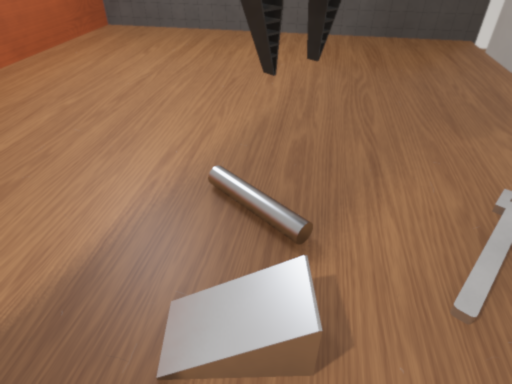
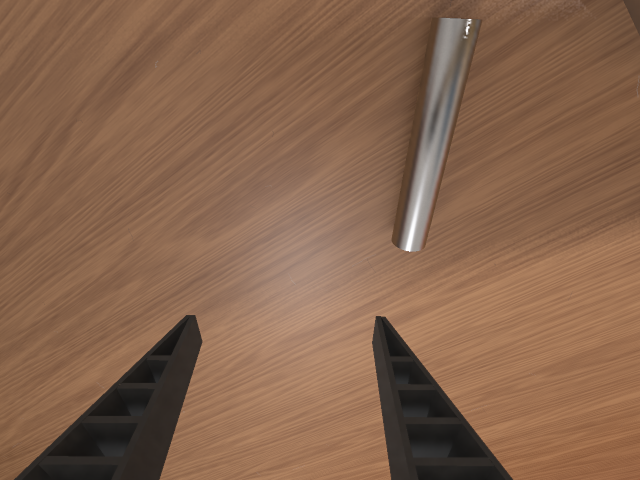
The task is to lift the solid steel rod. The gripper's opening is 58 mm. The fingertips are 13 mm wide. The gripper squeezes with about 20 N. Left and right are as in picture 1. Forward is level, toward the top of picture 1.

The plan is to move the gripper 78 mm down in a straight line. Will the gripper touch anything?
No
